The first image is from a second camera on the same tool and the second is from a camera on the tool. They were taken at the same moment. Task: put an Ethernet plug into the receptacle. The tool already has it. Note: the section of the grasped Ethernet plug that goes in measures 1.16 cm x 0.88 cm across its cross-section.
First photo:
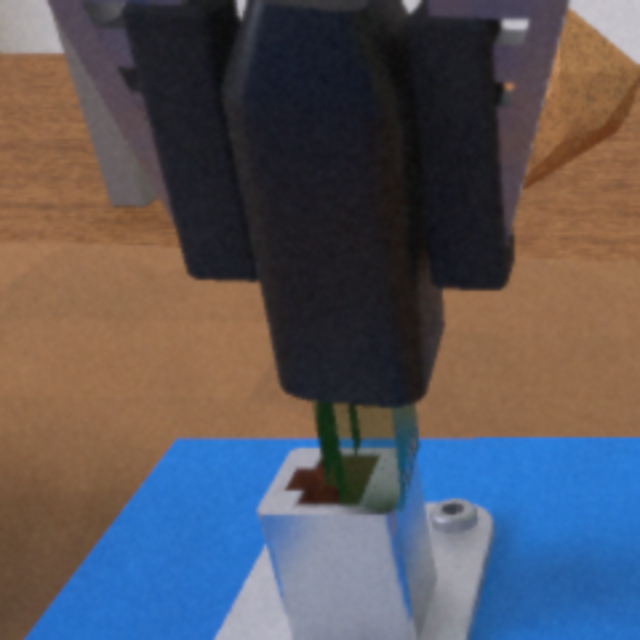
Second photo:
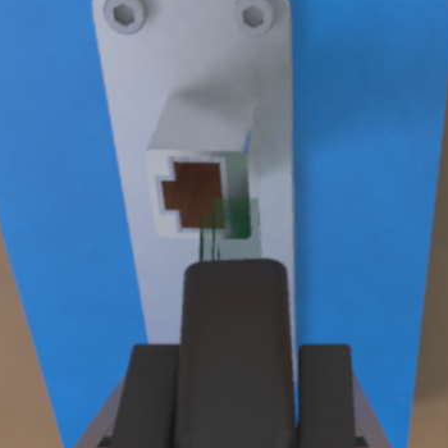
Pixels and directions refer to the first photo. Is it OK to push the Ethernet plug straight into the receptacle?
No. Tilt the Ethernet plug's back end 3° left and 11° farther from the camera, pivoting on its leading end. Move the Ethernet plug 5 mm left and 5 mm farther from the camera. Then slide it straight in.
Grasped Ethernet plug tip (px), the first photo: (381, 477)
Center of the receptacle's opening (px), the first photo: (339, 479)
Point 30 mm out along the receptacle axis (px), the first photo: (279, 200)
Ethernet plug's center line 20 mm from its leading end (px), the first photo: (360, 310)
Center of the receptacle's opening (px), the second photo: (199, 196)
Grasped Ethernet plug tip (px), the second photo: (238, 225)
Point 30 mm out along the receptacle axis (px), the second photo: (164, 327)
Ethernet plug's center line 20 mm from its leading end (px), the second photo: (238, 327)
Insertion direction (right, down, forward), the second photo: [0.04, -0.63, 0.77]
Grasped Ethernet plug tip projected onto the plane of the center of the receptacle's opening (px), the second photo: (240, 217)
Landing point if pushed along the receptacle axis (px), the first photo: (385, 495)
